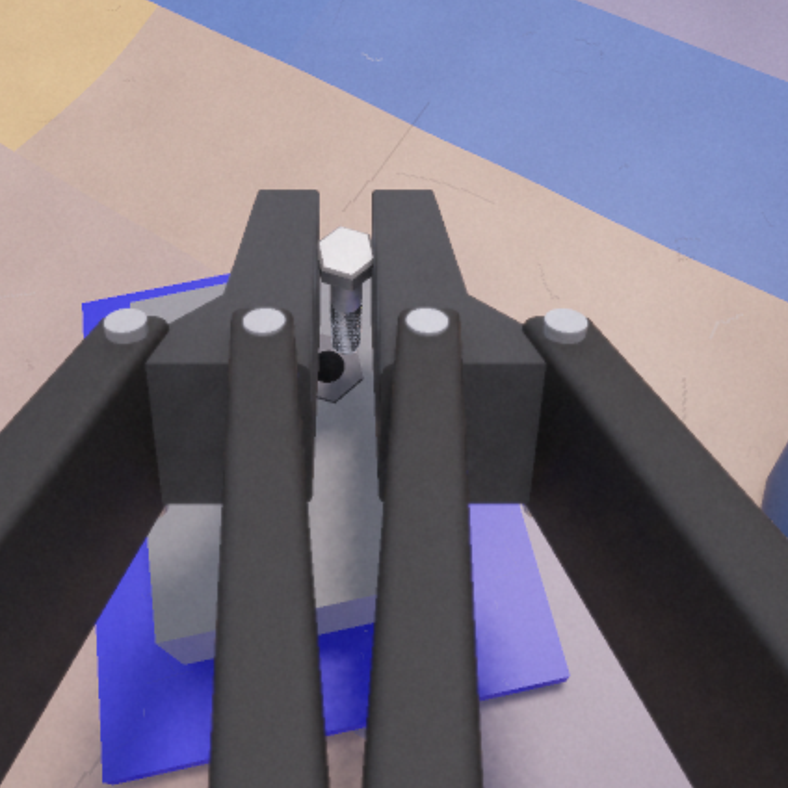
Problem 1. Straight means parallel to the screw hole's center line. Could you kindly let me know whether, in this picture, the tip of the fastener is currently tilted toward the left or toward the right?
The tip is tilted toward the left.

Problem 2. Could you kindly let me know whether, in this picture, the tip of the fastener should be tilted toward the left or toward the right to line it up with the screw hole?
The tip should be tilted toward the right.

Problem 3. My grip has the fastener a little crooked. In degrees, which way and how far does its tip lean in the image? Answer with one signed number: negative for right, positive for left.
4°

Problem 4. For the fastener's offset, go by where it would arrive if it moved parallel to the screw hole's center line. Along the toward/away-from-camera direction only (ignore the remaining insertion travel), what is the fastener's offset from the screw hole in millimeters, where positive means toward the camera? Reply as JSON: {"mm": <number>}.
{"mm": 2.2}

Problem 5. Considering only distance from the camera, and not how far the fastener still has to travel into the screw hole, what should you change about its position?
Move it farther from the camera

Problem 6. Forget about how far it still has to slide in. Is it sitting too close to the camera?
Yes

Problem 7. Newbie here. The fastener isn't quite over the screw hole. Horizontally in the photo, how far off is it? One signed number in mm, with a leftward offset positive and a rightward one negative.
-3.8 mm
